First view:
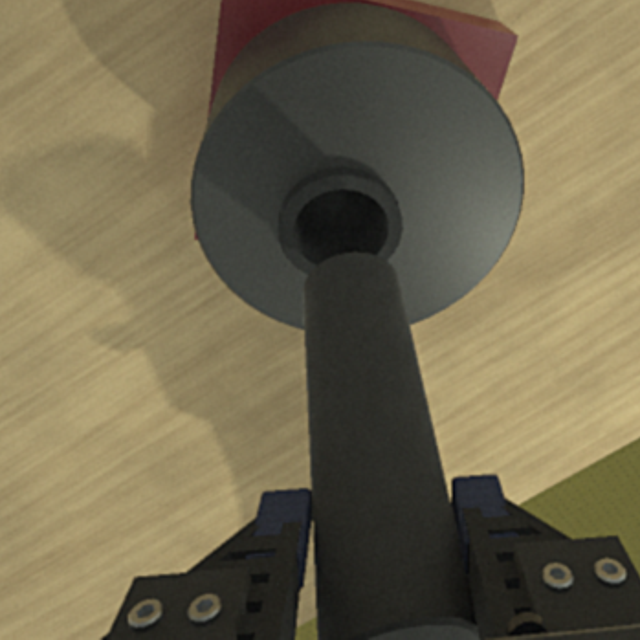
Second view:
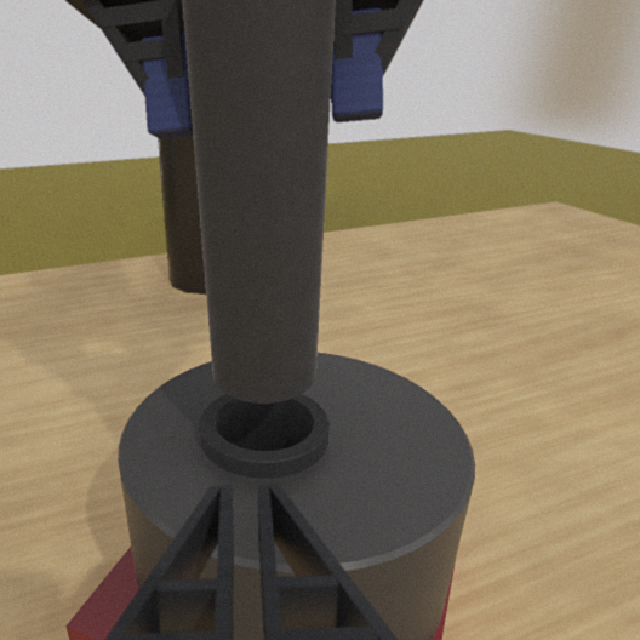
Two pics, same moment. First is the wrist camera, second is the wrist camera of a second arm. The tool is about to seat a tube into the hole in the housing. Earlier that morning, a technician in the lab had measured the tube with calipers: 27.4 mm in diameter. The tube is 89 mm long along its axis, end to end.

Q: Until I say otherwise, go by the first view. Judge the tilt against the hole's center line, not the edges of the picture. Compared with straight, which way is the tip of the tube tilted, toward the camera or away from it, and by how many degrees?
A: Toward the camera, 6°
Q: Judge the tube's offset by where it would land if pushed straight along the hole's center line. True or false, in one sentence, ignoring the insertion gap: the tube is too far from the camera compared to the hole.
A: True, it is too far from the camera.
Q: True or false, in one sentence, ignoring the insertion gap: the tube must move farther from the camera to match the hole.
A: False, it must not move farther from the camera.
